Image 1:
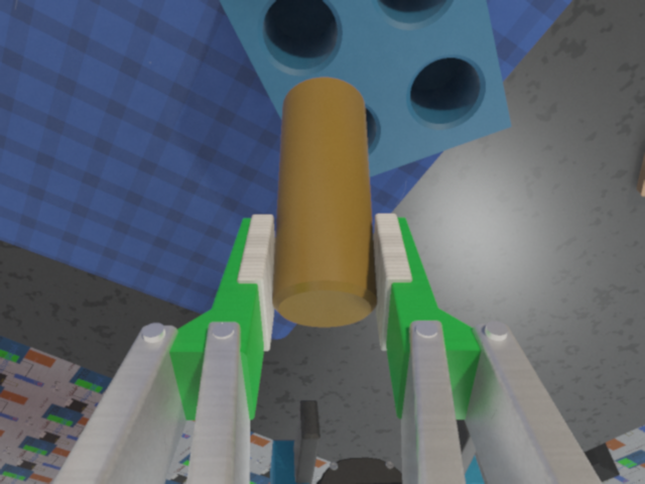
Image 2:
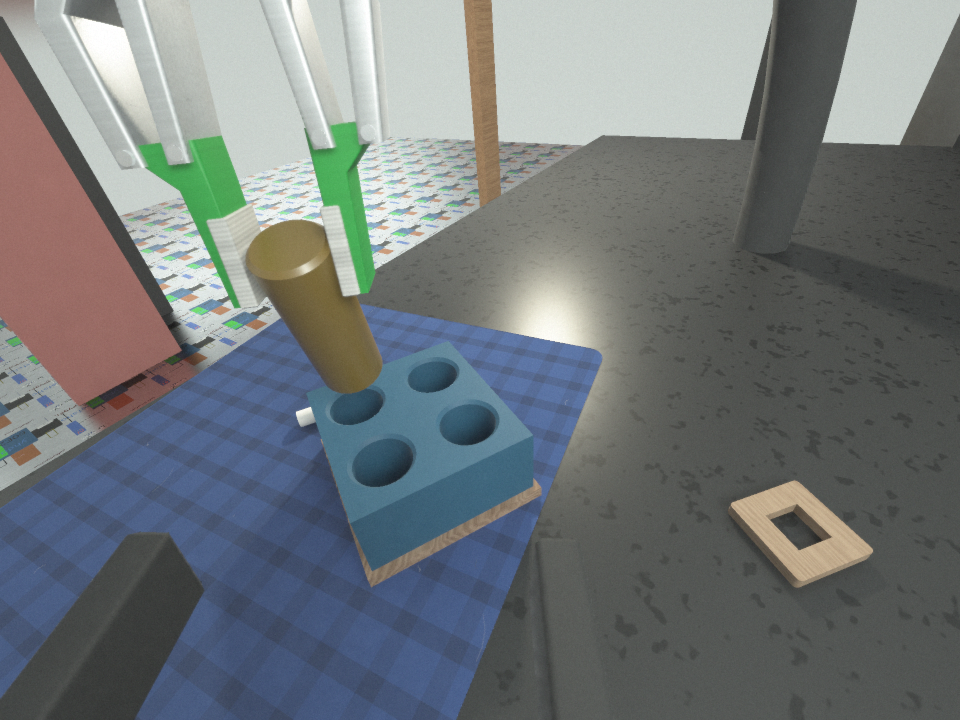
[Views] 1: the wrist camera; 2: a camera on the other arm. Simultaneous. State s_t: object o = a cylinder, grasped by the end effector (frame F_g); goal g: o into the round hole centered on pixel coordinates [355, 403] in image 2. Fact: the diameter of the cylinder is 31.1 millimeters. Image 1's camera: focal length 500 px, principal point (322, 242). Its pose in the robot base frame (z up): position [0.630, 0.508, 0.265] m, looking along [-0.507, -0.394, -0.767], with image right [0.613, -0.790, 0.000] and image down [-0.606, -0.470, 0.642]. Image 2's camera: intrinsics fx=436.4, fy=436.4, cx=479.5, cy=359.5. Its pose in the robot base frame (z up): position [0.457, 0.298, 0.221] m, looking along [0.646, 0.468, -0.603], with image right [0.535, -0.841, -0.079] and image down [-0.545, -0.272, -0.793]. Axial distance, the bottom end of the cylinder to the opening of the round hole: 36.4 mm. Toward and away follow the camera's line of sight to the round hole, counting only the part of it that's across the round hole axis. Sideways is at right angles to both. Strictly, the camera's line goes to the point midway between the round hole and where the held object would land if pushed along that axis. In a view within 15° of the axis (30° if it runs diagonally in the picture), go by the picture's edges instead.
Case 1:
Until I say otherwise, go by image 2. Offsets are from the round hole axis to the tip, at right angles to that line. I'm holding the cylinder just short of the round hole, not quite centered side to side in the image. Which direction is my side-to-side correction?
Leftward.

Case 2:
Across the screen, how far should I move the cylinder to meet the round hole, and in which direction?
5 mm to the left

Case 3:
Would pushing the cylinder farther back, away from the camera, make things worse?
No

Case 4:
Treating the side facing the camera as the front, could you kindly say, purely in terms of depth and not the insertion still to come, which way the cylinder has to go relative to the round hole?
Toward the back

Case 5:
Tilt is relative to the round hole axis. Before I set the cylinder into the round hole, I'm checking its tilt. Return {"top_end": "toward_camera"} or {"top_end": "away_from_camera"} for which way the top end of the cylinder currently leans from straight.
{"top_end": "toward_camera"}

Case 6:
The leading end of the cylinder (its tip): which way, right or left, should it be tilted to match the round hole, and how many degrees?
Left, 6°

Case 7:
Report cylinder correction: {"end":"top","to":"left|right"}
{"end":"top","to":"right"}
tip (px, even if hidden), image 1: (323, 106)
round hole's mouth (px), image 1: (299, 34)
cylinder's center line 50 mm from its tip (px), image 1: (324, 216)
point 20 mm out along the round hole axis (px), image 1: (298, 51)
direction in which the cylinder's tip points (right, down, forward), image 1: [0.00, -0.86, 0.51]
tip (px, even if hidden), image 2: (353, 369)
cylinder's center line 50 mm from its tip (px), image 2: (319, 305)
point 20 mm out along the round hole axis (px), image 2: (346, 377)
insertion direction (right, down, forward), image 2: [0.08, 0.79, 0.60]
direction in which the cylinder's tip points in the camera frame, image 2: [0.04, 0.55, 0.83]
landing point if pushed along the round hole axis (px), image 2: (369, 419)
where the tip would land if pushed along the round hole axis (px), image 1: (323, 69)
